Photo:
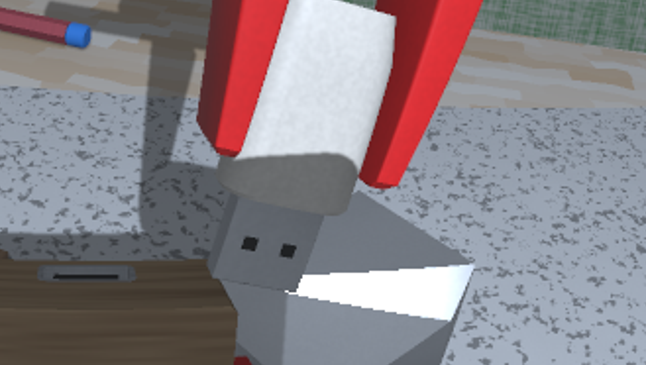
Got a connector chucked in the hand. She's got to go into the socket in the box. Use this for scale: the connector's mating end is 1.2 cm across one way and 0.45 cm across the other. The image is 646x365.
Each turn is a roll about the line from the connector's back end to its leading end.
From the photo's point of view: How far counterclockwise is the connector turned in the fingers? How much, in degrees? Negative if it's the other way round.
0
